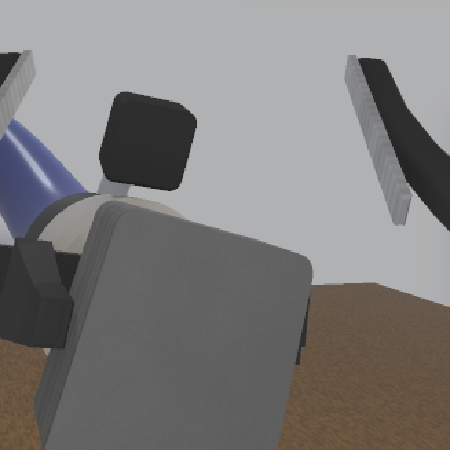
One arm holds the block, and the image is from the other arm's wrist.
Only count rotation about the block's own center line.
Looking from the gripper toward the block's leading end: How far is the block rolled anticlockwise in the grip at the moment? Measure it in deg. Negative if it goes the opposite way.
6

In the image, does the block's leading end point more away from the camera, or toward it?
toward

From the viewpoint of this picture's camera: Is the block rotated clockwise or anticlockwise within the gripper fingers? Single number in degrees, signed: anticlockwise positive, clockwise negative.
-6
